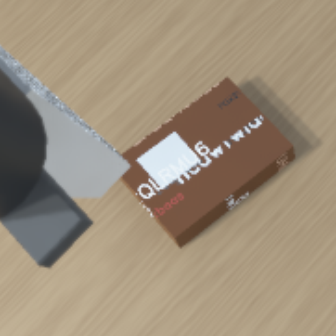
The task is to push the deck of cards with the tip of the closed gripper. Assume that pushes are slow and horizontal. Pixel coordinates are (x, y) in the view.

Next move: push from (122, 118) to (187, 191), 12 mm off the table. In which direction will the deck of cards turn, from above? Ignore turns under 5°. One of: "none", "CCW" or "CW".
CCW
